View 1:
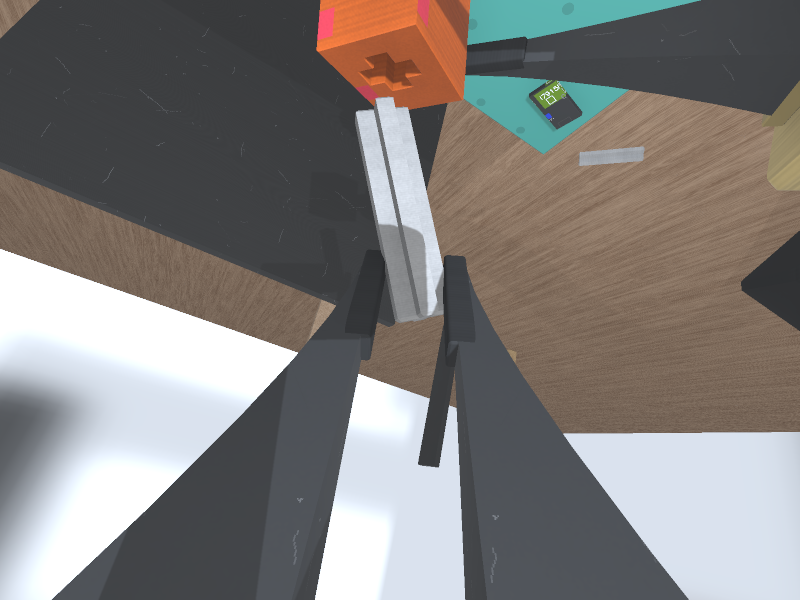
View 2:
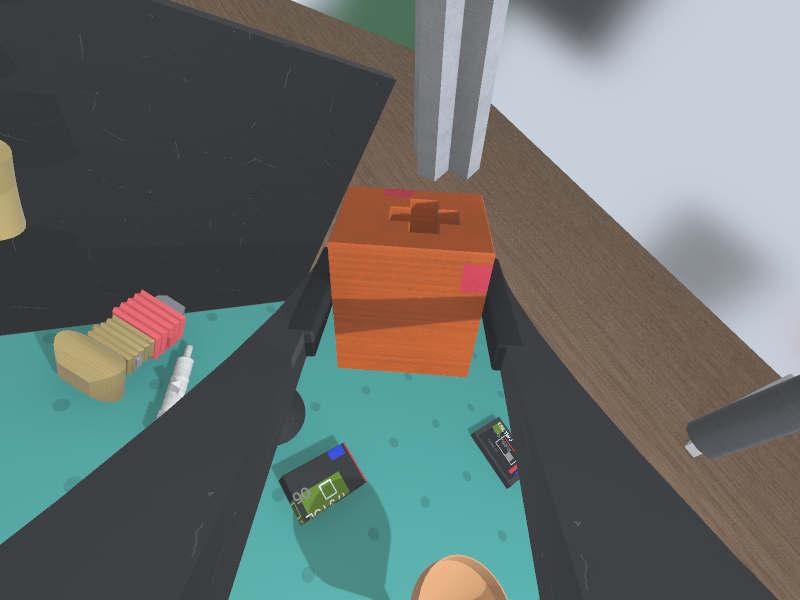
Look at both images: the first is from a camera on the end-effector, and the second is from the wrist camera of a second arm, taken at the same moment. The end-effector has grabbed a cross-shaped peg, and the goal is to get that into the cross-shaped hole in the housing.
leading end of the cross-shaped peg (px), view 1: [380, 111]
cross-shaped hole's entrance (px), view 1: [389, 73]
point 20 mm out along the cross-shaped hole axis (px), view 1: [384, 137]
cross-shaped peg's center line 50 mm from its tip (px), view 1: [414, 274]
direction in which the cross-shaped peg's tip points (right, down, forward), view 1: [-0.20, -0.97, 0.12]
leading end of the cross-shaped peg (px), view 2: [445, 163]
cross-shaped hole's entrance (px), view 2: [424, 215]
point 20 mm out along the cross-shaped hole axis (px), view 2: [431, 136]
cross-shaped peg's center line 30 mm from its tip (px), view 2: [458, 21]
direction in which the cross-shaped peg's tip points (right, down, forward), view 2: [0.02, 0.56, 0.83]
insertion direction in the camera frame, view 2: [-0.04, 0.77, 0.64]
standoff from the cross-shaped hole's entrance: 13.9 mm
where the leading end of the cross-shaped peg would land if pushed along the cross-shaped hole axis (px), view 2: [439, 216]
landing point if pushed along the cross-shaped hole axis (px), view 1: [384, 65]

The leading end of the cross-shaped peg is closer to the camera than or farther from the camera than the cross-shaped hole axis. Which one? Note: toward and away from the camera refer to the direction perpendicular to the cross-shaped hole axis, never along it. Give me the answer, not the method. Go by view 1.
closer

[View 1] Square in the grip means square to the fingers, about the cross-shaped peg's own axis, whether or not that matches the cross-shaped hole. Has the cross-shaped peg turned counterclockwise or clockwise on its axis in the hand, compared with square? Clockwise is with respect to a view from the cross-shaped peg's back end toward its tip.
clockwise

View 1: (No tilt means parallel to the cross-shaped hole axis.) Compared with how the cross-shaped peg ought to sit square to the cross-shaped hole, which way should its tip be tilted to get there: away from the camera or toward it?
Toward it

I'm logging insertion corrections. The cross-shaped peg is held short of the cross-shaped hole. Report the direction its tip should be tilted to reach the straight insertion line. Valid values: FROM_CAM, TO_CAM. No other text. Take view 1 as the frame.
TO_CAM

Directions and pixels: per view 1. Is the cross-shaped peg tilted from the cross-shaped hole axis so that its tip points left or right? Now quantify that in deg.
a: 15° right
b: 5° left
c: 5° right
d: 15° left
d

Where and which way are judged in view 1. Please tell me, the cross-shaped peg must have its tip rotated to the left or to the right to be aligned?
To the right.

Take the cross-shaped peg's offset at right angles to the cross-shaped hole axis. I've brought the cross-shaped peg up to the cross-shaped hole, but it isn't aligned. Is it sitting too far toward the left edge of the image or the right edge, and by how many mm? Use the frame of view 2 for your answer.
The right edge, 3.9 mm

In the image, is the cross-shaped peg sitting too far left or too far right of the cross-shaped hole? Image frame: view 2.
Right
